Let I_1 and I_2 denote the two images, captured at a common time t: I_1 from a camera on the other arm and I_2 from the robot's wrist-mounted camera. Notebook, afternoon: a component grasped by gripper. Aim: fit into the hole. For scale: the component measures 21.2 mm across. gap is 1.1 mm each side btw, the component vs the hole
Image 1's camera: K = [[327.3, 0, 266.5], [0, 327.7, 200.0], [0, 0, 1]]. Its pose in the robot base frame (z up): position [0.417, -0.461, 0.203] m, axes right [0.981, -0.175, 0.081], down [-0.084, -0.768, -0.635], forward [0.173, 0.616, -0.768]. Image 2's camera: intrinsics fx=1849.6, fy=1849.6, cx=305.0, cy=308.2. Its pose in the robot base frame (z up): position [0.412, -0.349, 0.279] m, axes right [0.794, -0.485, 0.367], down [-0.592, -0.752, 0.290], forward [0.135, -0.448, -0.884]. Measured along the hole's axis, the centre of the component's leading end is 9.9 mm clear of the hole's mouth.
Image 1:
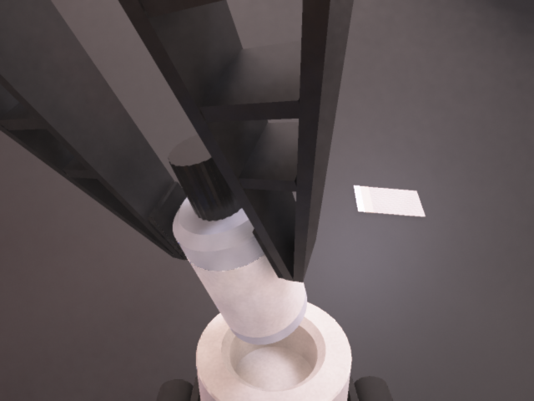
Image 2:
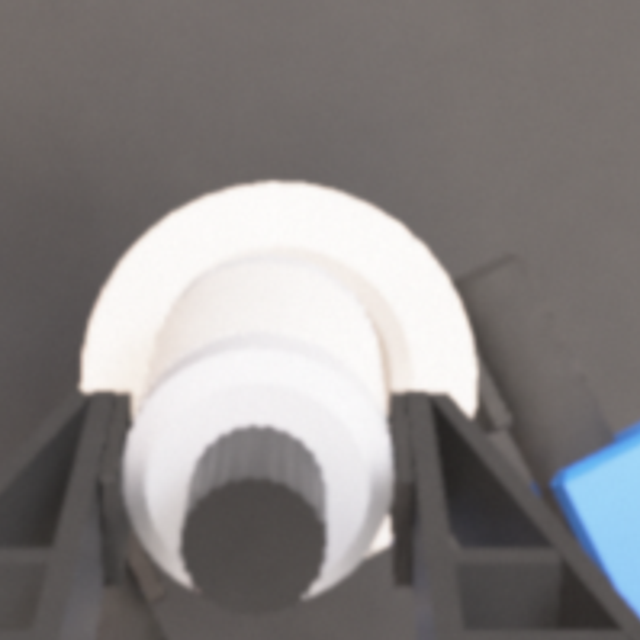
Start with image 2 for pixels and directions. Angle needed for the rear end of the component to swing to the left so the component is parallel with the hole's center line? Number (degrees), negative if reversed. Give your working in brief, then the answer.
Leading end at (267, 356)
30 mm back along its center line: (259, 459)
If it were straight, that would be at (292, 326)
The difference has a component of 31.0 px to the left
At about 12.37 px/mm, that's 31.0 / 12.37 = 2.5 mm
Its rear end leans asin(2.5 / 30) = 5° that way, so its leading end points to the right
=> -5

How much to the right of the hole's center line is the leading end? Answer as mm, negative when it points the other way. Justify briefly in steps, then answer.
Leading end at (267, 356), hole at (281, 378)
Gap along the axis ≈ 9.9 mm
Pushed straight in, it lands at (260, 364)
Its miss has a component of 20.9 px to the left
Scale that way ≈ 9.8 px/mm
Offset = 20.9 / 9.8 = 2.1 mm
=> -2.1

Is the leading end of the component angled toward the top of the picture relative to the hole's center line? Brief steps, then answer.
Leading end at (267, 356)
30 mm back along its center line: (259, 459)
If it were straight, that would be at (292, 326)
The difference has a component of 131.6 px toward the bottom of the picture
At about 12.39 px/mm, that's 131.6 / 12.39 = 10.6 mm
Its rear end leans asin(10.6 / 30) = 21° that way, so its leading end points toward the top of the picture
=> yes

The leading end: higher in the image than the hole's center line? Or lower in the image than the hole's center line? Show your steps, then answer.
Leading end at (267, 356), hole at (281, 378)
Gap along the axis ≈ 9.9 mm
Pushed straight in, it lands at (260, 364)
Its miss has a component of 13.3 px toward the top of the picture
Scale that way ≈ 9.8 px/mm
Offset = 13.3 / 9.8 = 1.4 mm
=> higher

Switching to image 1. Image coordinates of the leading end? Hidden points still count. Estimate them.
(267, 308)

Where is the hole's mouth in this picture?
(273, 344)

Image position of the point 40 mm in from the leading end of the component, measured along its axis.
(215, 188)

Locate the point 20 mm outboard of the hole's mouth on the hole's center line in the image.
(272, 280)

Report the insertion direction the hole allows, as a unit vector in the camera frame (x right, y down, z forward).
[0.01, 0.93, 0.38]

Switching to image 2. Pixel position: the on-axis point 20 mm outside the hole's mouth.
(297, 362)

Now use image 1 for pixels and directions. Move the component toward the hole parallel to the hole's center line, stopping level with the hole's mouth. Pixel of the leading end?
(268, 337)

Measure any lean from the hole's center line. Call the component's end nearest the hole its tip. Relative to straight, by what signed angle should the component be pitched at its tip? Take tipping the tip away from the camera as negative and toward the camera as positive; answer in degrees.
+17°

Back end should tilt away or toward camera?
away
